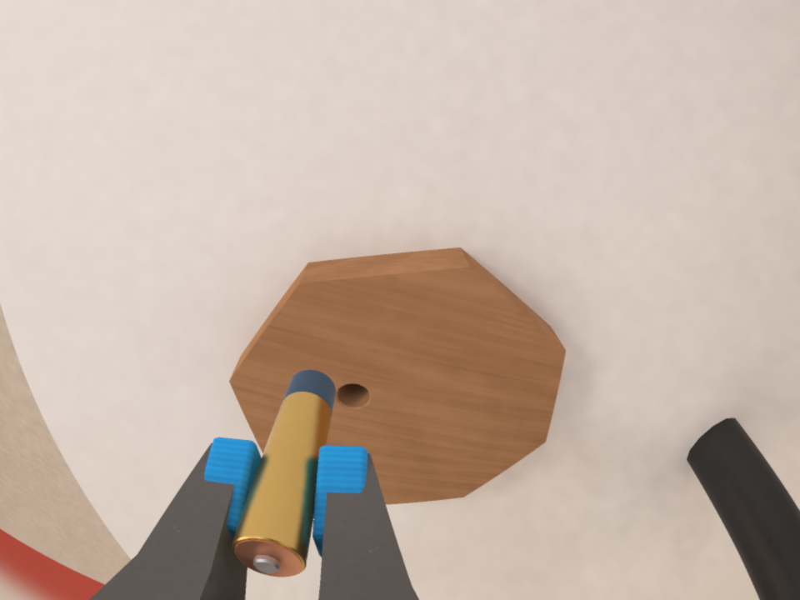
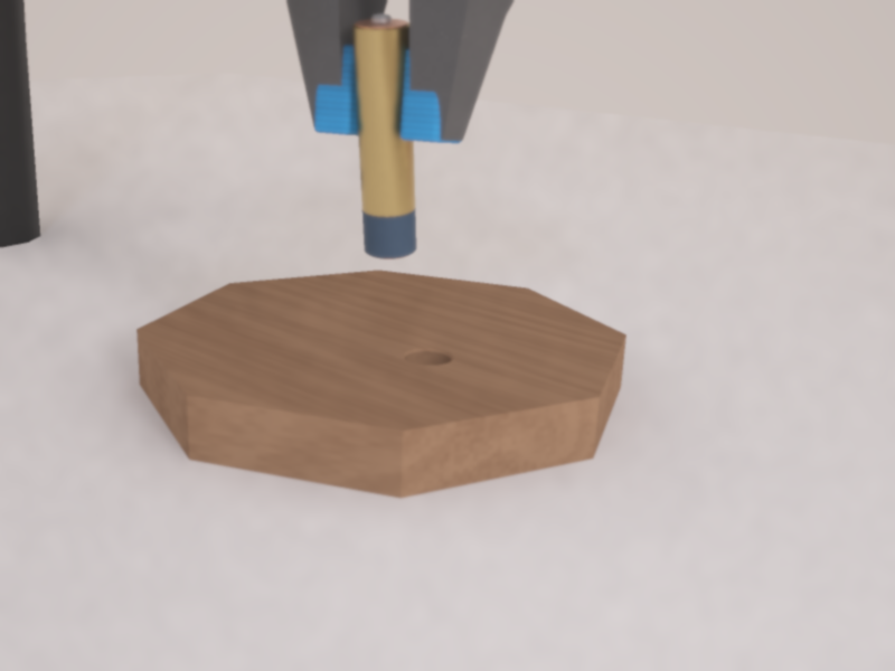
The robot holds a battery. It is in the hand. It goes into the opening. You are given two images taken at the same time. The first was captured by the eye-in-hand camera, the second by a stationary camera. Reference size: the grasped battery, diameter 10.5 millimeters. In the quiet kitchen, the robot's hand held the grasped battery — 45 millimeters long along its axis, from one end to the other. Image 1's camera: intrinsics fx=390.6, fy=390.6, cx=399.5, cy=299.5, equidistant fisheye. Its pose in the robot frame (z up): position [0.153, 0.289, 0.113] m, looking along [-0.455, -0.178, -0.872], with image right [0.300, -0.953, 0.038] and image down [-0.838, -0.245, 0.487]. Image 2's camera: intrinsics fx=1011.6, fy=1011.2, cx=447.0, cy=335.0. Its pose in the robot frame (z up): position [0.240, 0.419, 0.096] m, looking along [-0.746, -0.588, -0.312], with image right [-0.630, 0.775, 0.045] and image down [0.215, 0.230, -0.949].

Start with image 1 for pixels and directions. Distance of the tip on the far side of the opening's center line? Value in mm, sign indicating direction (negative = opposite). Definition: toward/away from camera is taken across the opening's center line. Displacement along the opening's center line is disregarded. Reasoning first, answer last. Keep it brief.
Image 1: tip at [312, 389], opening at [353, 396]
Image 2: tip at [390, 250], opening at [428, 356]
Let g be the gap along the axis, d the offset away from image 1's camera, and s the offset to the right in image 1
s ≈ -11.2 mm
In image 1 it looks -0.9 mm out along the axis: 0.69 g + 0.72 d + 0.04 s = -0.9
In image 2 it looks 20.9 mm out along the axis: 0.94 g + 0.28 d + 0.18 s = 20.9
Solving: g = 34.4 mm, d = -33.6 mm
Answer: -33.6
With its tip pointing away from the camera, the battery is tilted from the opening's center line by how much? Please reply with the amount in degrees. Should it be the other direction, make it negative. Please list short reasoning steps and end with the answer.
Tip at [312, 389]
30 mm back along its center line: [285, 488]
If it were straight, that would be at [291, 505]
The difference has a component of 13.9 px closer to the camera
At about 3.03 px/mm, that's 13.9 / 3.03 = 4.6 mm
Its rear end leans asin(4.6 / 30) = 9° that way, so its tip points farther from the camera
Answer: 9
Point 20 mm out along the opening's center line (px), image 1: [350, 441]
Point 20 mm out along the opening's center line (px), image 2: [431, 276]
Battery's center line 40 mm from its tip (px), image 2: [382, 45]
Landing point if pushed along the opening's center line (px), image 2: [385, 408]
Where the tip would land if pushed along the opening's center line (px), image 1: [329, 310]
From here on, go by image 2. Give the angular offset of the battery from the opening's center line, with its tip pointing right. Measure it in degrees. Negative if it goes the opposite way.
3
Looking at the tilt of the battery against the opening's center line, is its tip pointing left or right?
Right
